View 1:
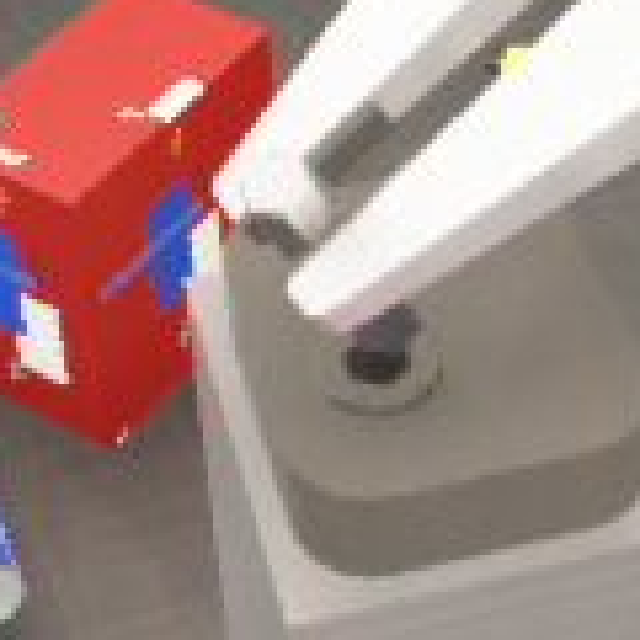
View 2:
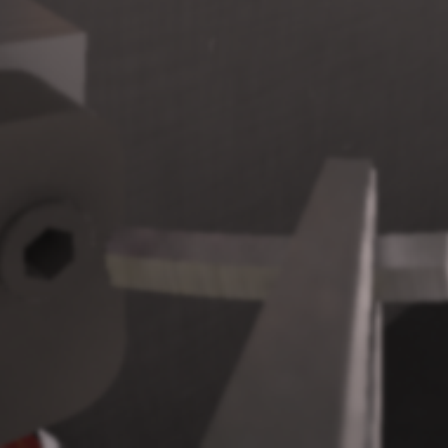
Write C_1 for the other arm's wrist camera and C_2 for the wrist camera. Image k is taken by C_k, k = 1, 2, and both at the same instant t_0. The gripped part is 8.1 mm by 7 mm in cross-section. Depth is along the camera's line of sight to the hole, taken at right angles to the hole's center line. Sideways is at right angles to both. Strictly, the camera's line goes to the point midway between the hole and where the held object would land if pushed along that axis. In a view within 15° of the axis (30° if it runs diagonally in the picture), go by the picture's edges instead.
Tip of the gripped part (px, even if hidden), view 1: (390, 325)
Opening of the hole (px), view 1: (377, 360)
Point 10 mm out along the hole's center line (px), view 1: (374, 298)
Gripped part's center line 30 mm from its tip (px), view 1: (296, 209)
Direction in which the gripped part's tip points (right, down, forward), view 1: [0.33, 0.48, 0.81]
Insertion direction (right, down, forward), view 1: [0.05, 0.79, 0.61]
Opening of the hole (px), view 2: (49, 254)
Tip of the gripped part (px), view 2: (119, 256)
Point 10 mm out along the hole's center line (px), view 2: (102, 295)
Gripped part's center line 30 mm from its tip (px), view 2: (389, 269)
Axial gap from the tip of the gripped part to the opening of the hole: 13.0 mm
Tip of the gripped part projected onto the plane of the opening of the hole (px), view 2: (48, 204)
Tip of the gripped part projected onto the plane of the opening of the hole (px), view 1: (394, 406)
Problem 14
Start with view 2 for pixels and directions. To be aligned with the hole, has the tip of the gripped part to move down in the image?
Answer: Yes
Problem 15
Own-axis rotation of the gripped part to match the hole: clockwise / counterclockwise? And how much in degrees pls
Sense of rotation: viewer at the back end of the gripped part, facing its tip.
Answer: Counterclockwise, 1.1°
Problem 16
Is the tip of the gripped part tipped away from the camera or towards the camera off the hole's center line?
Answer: Towards
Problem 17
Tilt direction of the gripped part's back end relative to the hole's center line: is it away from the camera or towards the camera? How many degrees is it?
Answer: Away, 2.5°
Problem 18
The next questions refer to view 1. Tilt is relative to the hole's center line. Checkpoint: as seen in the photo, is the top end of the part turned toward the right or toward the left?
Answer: left
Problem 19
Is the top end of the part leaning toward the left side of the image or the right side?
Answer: Left side
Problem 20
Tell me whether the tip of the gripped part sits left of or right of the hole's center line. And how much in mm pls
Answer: Right, 1.7 mm
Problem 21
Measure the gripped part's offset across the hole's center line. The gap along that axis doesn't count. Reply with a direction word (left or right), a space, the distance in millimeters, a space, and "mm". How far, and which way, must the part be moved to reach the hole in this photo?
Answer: left 1.7 mm
